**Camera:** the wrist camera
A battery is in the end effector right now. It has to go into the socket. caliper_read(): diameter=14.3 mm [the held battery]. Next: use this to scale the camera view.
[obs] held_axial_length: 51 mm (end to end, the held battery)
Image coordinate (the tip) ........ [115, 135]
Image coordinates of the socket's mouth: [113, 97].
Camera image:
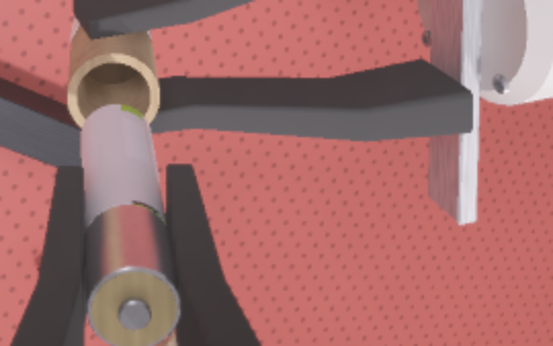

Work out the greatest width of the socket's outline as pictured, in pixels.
74 px
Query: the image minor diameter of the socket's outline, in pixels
68 px
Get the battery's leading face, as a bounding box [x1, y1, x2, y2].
[80, 103, 150, 166]
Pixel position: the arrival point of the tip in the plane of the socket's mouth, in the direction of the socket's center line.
[113, 86]
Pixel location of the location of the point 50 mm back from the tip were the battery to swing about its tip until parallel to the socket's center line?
[123, 307]
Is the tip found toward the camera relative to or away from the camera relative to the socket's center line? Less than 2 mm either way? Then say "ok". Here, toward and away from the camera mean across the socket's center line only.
toward
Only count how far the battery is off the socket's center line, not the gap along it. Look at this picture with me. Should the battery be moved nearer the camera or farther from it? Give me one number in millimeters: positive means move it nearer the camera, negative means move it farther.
-3 mm
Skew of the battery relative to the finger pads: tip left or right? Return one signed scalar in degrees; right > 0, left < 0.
-2
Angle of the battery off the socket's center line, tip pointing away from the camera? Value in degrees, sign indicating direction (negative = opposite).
-1
